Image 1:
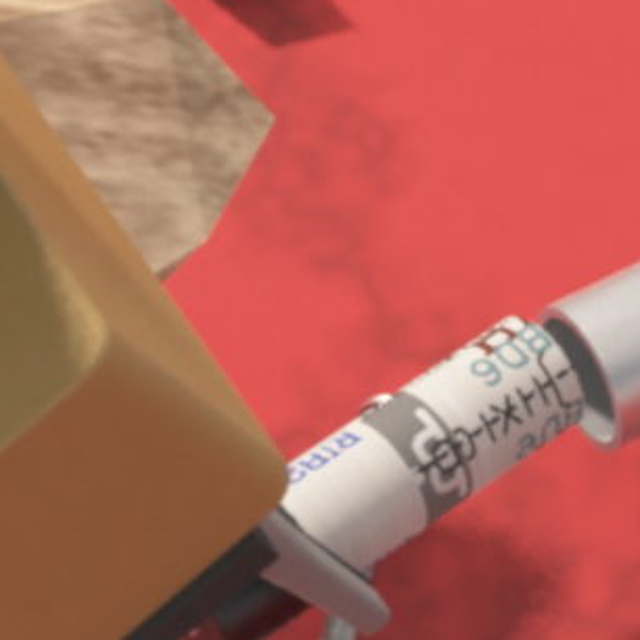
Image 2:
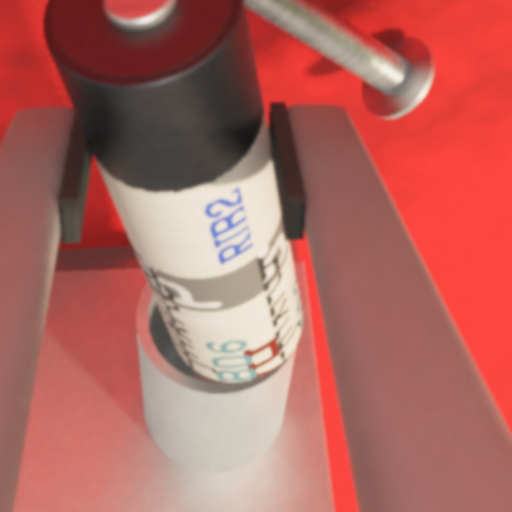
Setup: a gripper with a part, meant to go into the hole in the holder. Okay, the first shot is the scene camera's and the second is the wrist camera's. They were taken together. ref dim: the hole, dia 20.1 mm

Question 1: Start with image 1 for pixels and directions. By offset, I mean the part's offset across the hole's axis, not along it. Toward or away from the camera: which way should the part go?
Away from the camera
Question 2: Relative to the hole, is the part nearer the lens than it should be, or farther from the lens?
Nearer
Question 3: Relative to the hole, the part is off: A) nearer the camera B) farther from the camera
A
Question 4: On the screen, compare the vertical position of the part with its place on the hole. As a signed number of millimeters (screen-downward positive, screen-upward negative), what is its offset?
-4 mm
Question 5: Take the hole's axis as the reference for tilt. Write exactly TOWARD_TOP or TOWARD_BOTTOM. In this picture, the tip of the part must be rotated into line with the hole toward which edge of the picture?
TOWARD_BOTTOM
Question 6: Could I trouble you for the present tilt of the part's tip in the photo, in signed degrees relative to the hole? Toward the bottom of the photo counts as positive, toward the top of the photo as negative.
-8°
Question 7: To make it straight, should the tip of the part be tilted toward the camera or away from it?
The tip should be tilted 6° toward the camera.
